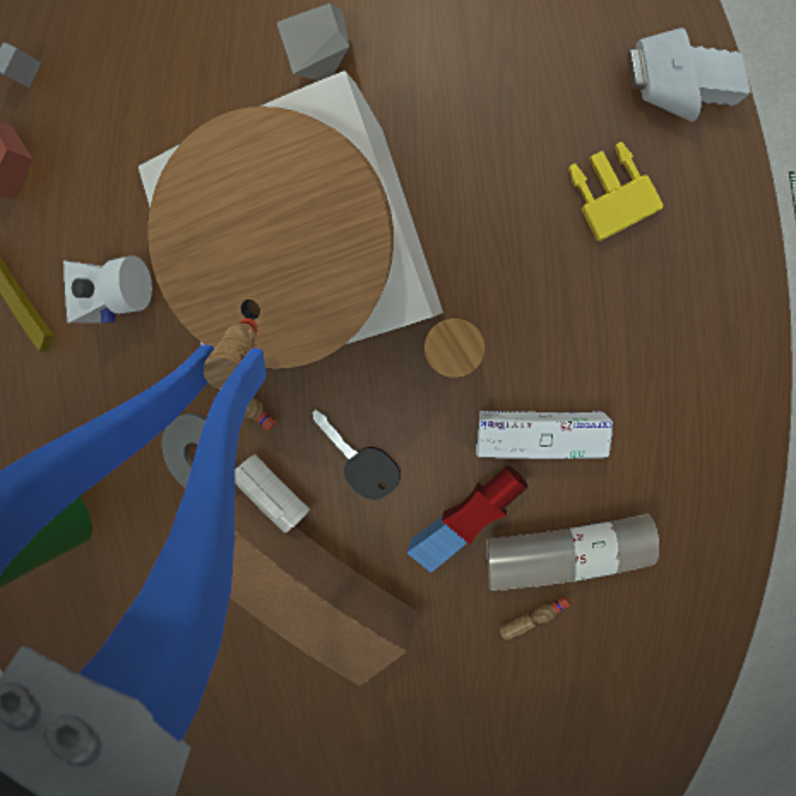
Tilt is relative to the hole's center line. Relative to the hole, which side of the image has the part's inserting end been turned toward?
Left
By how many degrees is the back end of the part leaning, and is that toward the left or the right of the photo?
12°, toward the right.
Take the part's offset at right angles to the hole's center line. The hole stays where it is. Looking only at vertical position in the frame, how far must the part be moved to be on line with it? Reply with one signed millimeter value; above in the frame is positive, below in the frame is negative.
+3.1 mm
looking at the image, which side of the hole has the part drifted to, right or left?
right
